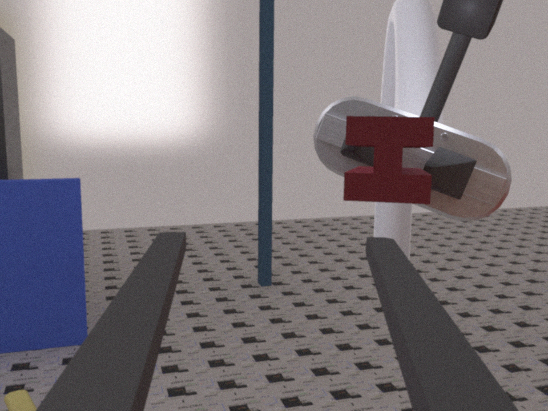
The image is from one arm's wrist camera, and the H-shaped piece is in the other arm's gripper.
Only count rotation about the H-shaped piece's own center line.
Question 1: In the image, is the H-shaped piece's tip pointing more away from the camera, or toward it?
Toward
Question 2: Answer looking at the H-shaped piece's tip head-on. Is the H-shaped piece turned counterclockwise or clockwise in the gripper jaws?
Counterclockwise
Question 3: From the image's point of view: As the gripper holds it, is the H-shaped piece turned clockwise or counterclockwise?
Counterclockwise
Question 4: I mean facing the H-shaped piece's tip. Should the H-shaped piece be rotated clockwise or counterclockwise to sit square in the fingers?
Clockwise
